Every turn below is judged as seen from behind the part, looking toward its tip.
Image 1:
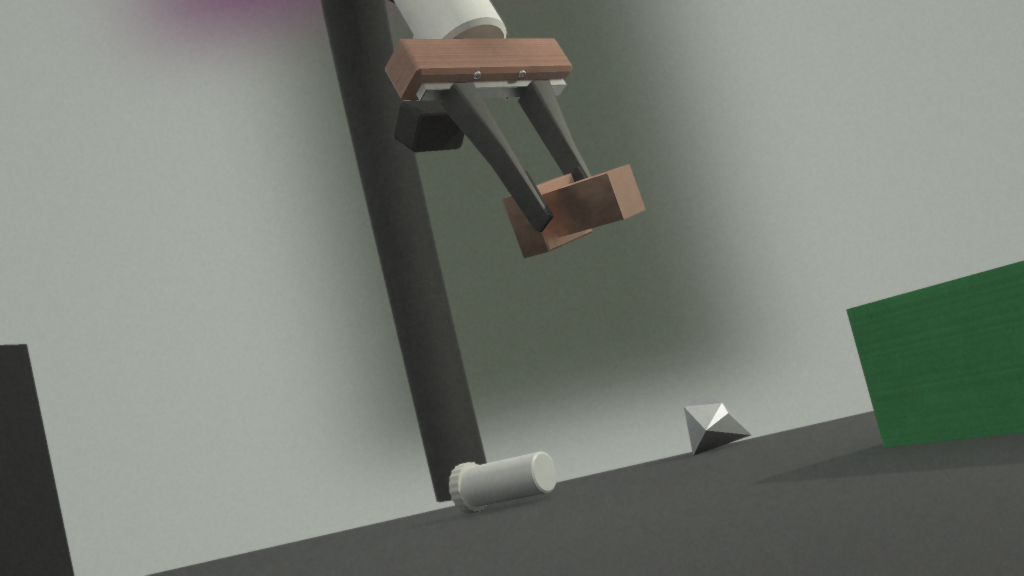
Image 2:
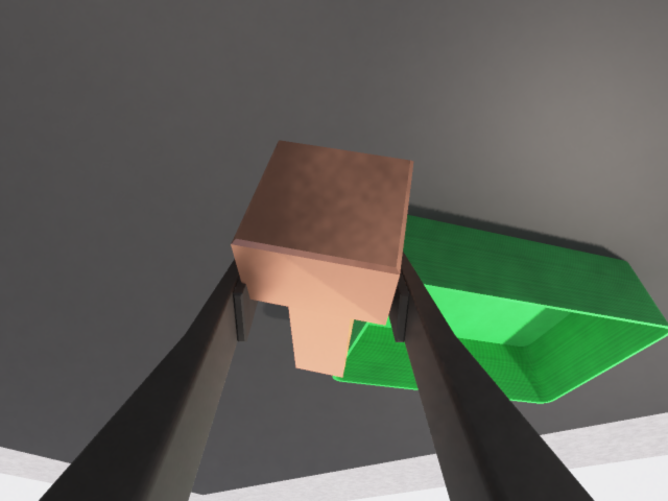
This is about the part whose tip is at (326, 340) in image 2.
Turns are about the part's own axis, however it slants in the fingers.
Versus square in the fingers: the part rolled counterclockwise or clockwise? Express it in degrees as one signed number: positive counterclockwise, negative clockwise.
-12.0
